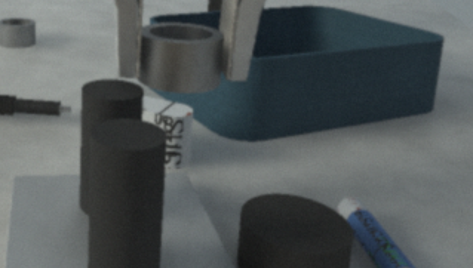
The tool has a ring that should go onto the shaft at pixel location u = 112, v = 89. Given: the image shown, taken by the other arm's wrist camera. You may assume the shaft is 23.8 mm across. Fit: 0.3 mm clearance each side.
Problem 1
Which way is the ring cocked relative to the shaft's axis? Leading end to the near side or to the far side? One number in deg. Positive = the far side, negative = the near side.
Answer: 0
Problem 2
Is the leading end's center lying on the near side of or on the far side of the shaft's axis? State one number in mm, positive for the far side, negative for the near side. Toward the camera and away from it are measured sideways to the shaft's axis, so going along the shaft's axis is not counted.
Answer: 11
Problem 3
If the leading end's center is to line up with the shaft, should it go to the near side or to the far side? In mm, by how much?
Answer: near side, 11 mm
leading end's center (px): (178, 79)
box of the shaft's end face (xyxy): [81, 79, 143, 100]
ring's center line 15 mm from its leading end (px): (180, 42)
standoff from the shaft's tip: 2 mm
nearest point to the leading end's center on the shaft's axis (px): (112, 84)
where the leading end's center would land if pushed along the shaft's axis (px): (177, 83)
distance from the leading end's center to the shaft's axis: 27 mm
